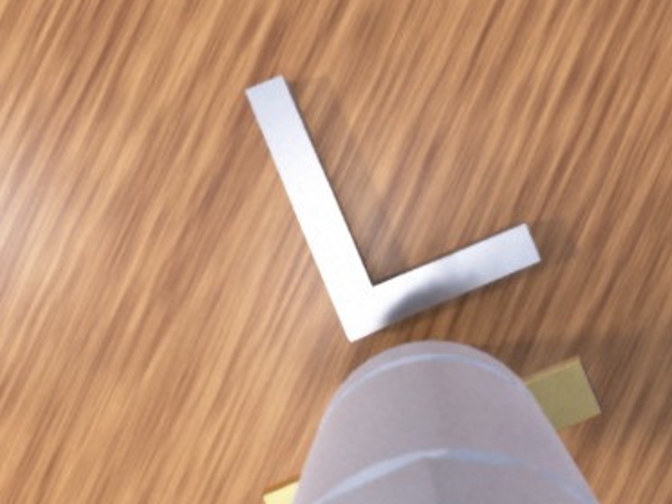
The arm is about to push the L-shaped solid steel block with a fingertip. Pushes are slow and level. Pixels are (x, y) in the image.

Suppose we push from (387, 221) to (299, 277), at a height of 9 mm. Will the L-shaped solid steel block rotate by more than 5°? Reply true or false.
false
